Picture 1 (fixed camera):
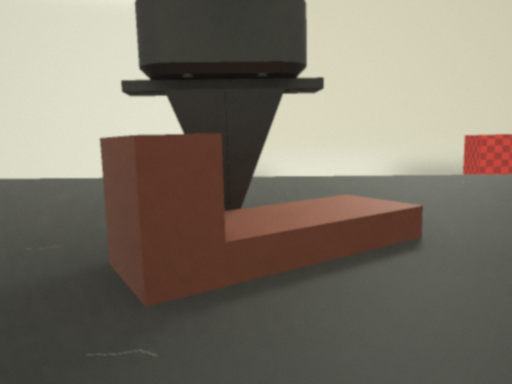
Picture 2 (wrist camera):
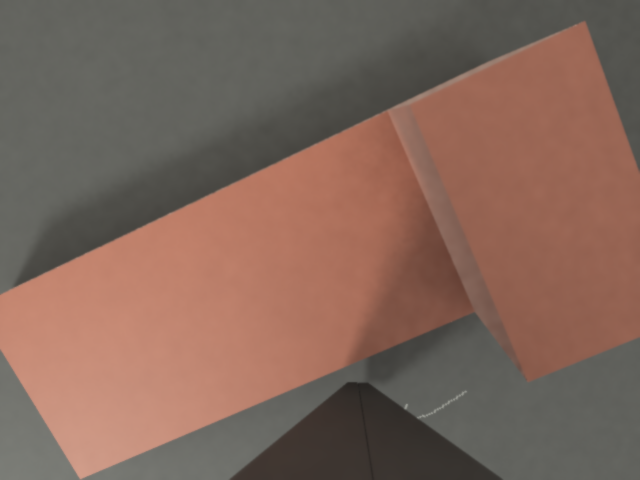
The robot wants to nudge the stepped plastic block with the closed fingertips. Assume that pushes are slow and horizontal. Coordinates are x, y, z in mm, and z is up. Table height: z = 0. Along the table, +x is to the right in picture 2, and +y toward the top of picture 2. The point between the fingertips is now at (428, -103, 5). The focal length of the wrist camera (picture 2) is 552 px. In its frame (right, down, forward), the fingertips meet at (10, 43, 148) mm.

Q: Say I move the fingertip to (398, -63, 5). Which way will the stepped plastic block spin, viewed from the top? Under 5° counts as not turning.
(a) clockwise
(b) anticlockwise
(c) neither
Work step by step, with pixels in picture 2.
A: The push goes from (356, 398) to (244, 254).
In picture 2, it goes mostly up.
The center of mass is at (343, 255). Projected to the push's height, it's at (342, 245).
The push's line passes left of the center of mass.
Pushing up, left of the center of mass, turns it clockwise.
Answer: a
